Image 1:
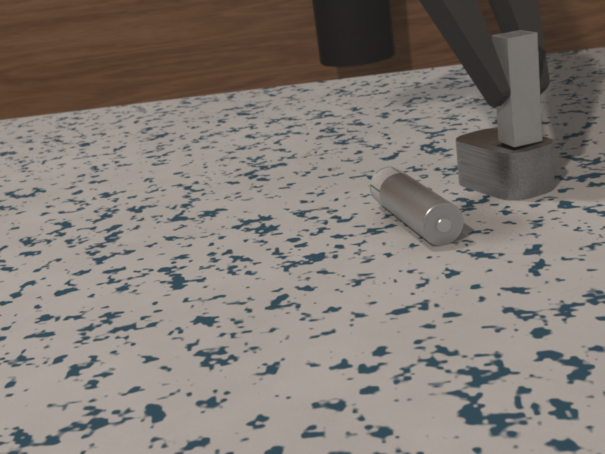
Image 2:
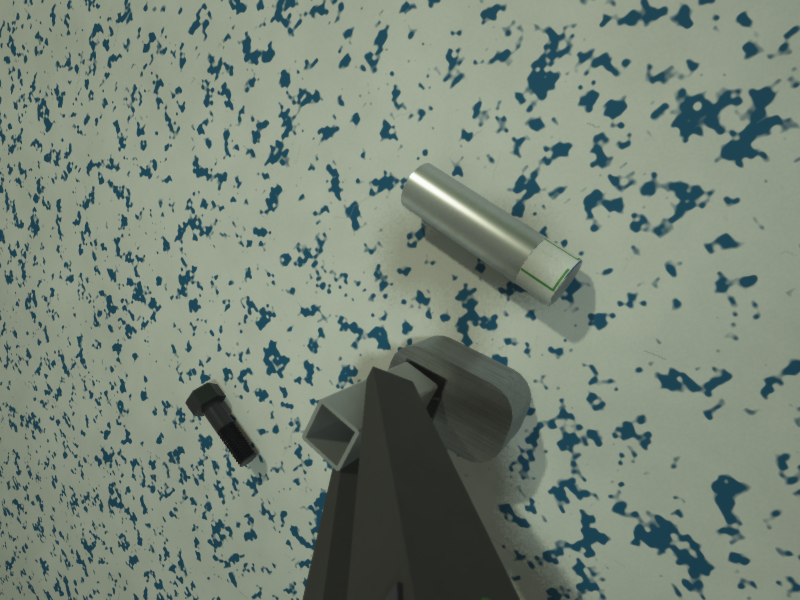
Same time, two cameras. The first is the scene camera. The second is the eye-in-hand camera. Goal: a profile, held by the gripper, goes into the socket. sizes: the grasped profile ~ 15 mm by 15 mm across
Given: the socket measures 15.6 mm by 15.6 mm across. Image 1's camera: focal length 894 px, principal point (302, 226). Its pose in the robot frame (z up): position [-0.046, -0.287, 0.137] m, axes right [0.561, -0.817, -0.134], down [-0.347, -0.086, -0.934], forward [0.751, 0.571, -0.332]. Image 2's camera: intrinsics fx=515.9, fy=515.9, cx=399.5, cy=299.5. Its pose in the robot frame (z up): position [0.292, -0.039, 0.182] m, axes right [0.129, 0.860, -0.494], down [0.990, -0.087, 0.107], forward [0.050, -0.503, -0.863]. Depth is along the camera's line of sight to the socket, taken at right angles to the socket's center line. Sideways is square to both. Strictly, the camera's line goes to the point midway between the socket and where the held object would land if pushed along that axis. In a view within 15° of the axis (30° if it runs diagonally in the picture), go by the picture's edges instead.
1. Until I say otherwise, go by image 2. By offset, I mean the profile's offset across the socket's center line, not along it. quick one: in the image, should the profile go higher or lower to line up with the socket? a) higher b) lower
b

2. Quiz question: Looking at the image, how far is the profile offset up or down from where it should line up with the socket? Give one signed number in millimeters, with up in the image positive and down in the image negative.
+1.3 mm

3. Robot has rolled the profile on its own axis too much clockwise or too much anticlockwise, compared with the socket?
clockwise
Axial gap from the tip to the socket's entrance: 1.4 mm
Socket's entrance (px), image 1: (516, 143)

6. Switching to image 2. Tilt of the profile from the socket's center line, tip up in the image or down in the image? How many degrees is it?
0°
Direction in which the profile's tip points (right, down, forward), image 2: [0.49, -0.11, 0.86]
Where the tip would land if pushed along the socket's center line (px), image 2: (414, 388)
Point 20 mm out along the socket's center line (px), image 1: (514, 100)
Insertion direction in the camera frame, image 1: [0.13, 0.93, 0.33]

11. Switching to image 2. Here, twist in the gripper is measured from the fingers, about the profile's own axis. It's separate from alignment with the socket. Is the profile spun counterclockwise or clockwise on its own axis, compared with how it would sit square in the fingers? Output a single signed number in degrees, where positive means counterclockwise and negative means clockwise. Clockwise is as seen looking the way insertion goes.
0
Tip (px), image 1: (520, 140)
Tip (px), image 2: (412, 389)
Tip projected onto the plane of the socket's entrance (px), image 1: (520, 143)

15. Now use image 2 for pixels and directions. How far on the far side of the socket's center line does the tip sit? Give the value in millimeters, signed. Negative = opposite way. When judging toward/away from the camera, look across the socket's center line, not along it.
1.6
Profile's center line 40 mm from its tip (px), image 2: (347, 425)
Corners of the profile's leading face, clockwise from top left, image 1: (497, 140), (525, 134), (543, 140), (514, 147)
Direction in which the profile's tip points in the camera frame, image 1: [0.13, 0.93, 0.33]
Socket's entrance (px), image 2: (419, 389)
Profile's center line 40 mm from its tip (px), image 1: (515, 53)
